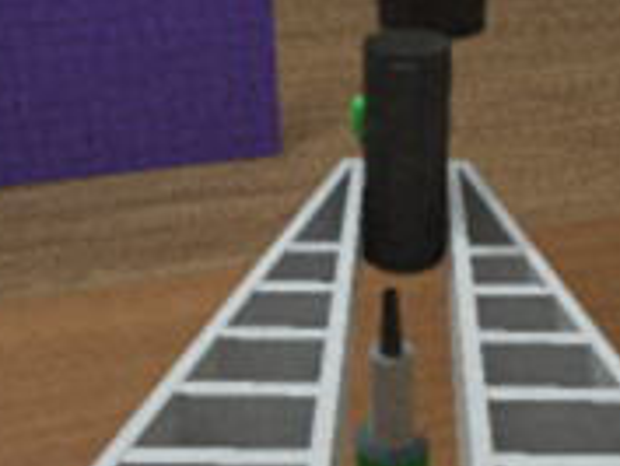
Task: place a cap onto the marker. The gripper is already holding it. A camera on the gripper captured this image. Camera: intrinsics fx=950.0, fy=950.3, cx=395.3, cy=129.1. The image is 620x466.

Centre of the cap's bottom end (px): [404, 254]
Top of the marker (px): [390, 291]
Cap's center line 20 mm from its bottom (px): [405, 134]
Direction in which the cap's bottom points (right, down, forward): [-0.01, 0.93, 0.37]
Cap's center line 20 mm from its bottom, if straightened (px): [403, 135]
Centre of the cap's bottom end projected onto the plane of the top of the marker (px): [404, 286]

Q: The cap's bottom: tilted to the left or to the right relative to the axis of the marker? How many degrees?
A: 1° left

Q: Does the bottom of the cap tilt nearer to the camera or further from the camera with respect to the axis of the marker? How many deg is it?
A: 1° nearer

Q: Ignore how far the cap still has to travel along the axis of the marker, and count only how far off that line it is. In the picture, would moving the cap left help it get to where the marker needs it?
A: Yes

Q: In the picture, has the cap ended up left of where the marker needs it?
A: No
